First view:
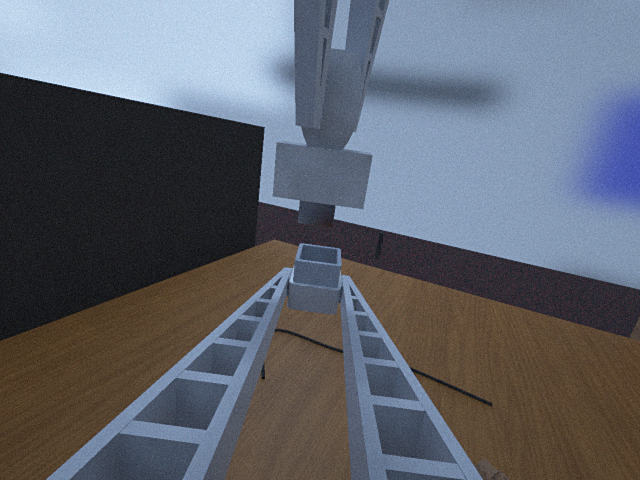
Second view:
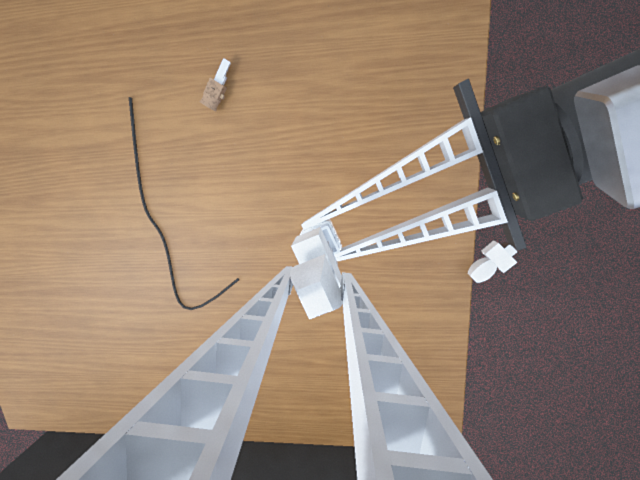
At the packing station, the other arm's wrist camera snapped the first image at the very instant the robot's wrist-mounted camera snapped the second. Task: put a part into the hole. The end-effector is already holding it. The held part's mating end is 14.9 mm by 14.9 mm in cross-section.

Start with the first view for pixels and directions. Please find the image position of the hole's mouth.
(319, 254)

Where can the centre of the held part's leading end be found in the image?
(316, 220)

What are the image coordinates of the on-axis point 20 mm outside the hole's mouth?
(324, 212)

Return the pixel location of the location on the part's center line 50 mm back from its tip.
(331, 98)

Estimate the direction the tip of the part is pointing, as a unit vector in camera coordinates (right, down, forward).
[-0.12, 0.93, 0.34]

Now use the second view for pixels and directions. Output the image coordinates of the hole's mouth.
(320, 245)

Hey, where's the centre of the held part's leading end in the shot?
(321, 255)

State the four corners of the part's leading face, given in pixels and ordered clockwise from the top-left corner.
(306, 249), (327, 241), (336, 261), (315, 269)

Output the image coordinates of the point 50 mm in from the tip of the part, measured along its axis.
(317, 286)

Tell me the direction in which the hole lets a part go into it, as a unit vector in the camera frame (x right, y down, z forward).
[0.03, -0.22, 0.97]

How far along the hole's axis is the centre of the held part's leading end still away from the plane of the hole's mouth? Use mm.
15.8 mm

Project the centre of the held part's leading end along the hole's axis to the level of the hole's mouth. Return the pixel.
(322, 249)

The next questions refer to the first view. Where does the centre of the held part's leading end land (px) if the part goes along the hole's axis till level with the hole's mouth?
(312, 253)

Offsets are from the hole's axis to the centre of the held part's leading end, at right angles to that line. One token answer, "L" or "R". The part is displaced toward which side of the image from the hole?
L

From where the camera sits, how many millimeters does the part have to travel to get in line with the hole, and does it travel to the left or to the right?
3.1 mm, to the right

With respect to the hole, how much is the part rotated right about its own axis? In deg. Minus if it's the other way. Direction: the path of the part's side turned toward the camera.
-2

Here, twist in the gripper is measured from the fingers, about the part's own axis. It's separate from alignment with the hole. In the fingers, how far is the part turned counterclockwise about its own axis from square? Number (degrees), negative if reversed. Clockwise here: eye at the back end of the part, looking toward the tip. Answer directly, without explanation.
+29

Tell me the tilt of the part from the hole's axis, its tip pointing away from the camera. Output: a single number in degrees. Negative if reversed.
-1

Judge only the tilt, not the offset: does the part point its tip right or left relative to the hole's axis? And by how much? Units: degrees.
0°

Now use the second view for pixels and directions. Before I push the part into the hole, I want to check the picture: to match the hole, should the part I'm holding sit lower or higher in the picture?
higher

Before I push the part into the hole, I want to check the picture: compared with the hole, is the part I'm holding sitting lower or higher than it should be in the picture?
lower
